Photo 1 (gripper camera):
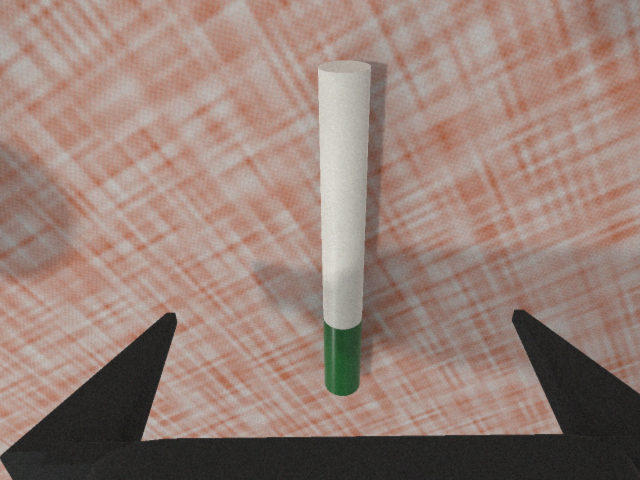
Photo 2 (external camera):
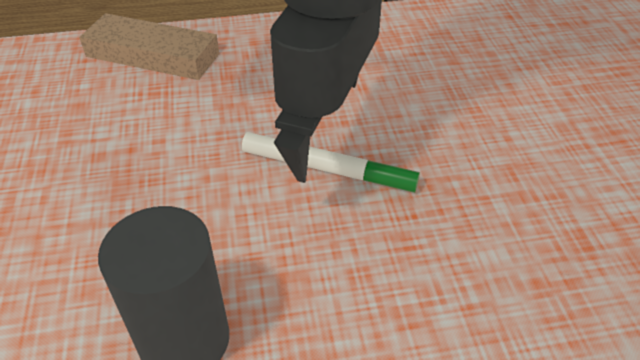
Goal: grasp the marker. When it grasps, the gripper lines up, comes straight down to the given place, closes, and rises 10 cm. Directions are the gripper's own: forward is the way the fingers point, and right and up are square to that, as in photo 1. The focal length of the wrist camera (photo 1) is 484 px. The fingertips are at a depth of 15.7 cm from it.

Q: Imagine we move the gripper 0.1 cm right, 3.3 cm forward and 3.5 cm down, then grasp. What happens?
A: It's held firmly, and lifts cleanly.
